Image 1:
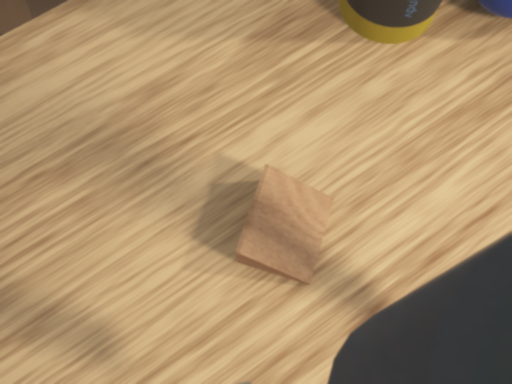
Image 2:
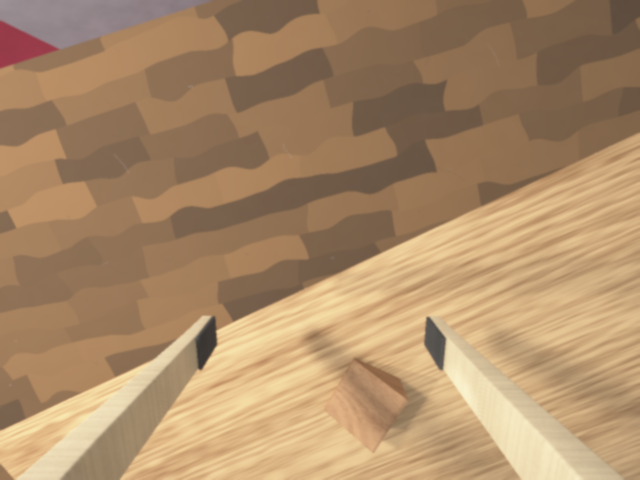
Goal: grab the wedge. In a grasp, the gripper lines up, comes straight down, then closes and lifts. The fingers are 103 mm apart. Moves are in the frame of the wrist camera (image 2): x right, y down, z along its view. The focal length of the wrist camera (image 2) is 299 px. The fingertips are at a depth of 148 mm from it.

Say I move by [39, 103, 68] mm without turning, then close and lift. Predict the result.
A finger catches its edge, and pushes it aside.

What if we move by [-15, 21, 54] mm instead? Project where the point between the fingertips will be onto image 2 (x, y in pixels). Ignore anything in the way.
[298, 337]

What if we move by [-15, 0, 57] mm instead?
[298, 305]

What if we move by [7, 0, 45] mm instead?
[331, 309]

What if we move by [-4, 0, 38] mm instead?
[314, 312]

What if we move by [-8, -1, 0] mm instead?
[304, 328]
